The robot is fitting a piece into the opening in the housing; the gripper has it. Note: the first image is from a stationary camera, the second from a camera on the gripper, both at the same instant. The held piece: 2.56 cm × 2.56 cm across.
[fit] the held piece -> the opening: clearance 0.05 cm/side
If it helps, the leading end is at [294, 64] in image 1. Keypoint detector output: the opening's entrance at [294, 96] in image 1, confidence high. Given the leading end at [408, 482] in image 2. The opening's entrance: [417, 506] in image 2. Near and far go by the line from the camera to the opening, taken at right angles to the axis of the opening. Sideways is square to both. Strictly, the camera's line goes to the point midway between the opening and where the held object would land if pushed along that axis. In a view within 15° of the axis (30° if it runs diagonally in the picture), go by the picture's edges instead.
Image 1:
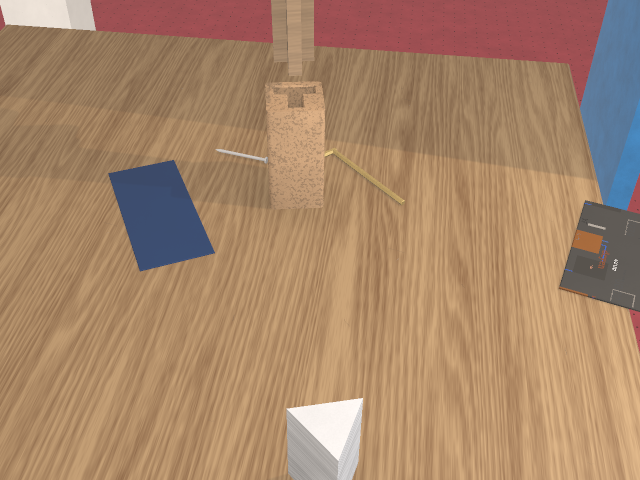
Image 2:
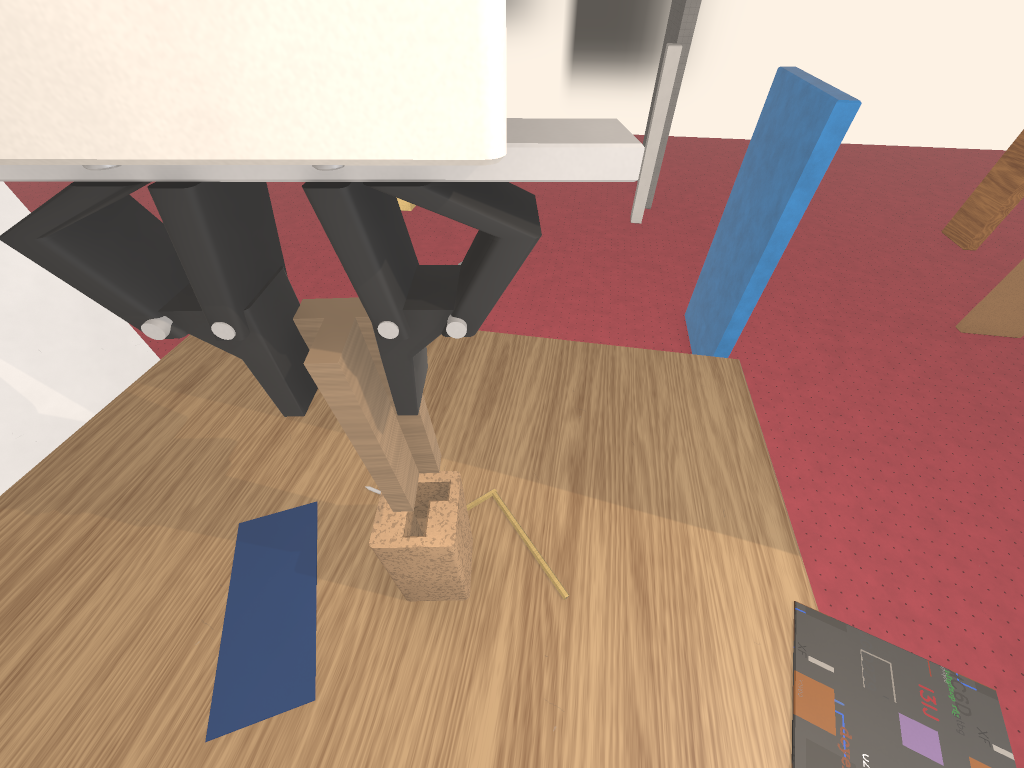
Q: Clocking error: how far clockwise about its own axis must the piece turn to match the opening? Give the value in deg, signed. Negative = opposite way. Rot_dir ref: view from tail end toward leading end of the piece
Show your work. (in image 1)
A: Across its leading end, its midline runs from [274, 65] to [314, 64]
Matched to the opening, that would run from [274, 65] to [314, 64]
So it's rolled about 0°
So: 0

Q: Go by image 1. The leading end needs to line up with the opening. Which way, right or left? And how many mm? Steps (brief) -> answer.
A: Leading end at [294, 64], opening at [294, 96]
Gap along the axis ≈ 22.6 mm
Pushed straight in, it lands at [294, 96]
Its miss has a component of 0.2 px right
Scale that way ≈ 1.54 px/mm
Offset = 0.2 / 1.54 = 0.1 mm
So: Left, 0.1 mm

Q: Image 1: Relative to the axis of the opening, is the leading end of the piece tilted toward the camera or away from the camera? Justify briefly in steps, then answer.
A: Leading end at [294, 64]
30 mm back along its center line: [293, 21]
If it were straight, that would be at [294, 20]
The difference has a component of 1.0 px toward the camera
At about 0.72 px/mm, that's 1.0 / 0.72 = 1.4 mm
Its tail end leans asin(1.4 / 30) = 3° that way, so its leading end points away from the camera
So: Away

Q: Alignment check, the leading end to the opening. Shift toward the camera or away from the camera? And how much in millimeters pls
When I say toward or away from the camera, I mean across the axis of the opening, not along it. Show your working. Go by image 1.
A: Image 1: leading end at [294, 64], opening at [294, 96]
Image 2: leading end at [408, 482], opening at [417, 506]
Let g be the gap along the axis, d the offset away from image 1's camera, and s the offset to the right in image 1
s ≈ 0.1 mm
In image 1 it looks 19.4 mm out along the axis: 0.86 g + 0.5 d = 19.4
In image 2 it looks 0.0 mm across the axis (right is positive): 0.49 d + 0.87 s = 0.0
Solving: g = 22.7 mm, d = -0.2 mm
So: Away, 0.2 mm
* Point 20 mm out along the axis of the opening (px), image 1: [294, 68]
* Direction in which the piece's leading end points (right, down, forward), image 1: [0.00, 0.73, 0.69]
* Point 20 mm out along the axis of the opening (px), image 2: [409, 485]
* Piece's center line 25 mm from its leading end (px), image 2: [393, 451]
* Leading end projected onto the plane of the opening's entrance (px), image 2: [417, 507]

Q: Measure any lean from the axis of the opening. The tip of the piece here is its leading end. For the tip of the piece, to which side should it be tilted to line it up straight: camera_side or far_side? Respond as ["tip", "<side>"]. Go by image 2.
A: ["tip", "camera_side"]

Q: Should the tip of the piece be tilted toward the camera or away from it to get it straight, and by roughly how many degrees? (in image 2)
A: Toward the camera, 2°
